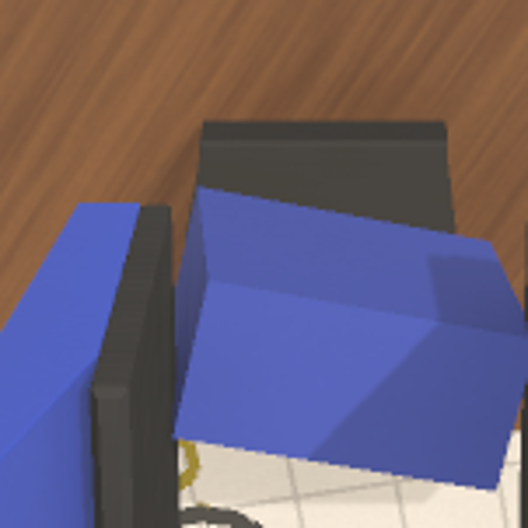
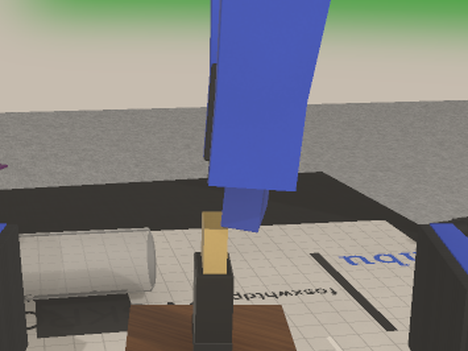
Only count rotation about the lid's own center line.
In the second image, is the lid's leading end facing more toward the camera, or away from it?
Away
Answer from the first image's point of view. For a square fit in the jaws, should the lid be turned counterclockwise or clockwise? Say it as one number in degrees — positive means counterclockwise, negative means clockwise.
13
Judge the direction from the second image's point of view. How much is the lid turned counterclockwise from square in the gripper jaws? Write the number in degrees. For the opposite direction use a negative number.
-13
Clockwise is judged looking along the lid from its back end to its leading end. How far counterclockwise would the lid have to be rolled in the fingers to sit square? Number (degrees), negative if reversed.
13
